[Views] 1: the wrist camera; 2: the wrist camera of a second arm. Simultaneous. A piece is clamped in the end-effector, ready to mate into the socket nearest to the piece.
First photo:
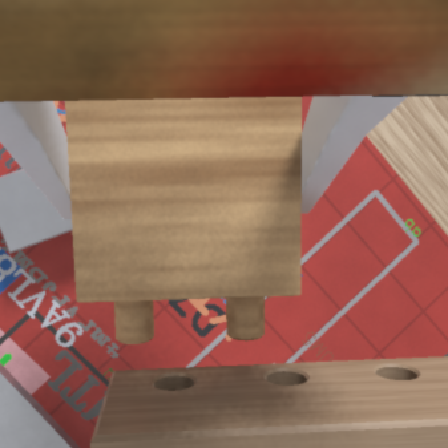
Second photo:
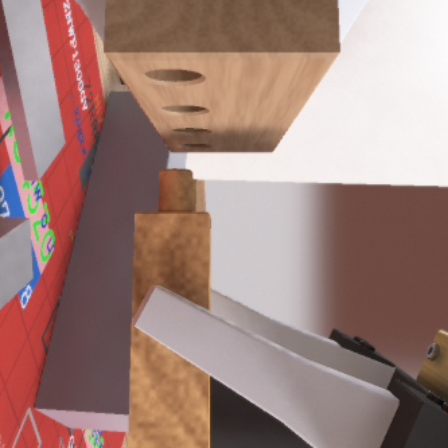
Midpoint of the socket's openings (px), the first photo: (230, 378)
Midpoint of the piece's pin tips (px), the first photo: (190, 337)
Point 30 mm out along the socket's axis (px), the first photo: (228, 242)
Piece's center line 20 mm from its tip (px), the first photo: (188, 248)
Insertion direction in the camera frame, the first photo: [0.02, 0.99, 0.15]
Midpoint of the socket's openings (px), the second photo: (193, 139)
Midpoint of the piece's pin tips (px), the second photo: (179, 174)
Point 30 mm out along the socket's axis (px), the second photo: (192, 258)
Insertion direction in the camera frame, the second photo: [0.00, -0.98, 0.18]
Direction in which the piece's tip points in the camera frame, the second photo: [0.00, -0.98, 0.18]
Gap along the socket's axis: 8.4 mm
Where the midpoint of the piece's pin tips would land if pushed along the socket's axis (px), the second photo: (179, 144)
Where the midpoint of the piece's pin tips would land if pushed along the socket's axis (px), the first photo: (191, 373)
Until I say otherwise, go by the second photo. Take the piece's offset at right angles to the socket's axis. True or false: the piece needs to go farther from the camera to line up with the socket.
False
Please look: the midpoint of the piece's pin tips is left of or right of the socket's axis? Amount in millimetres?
3.6 mm left
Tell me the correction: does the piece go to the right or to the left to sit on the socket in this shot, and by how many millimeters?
To the right, 3.6 millimeters
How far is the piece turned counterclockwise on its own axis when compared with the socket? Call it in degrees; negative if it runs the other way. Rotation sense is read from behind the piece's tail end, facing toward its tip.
-0.7
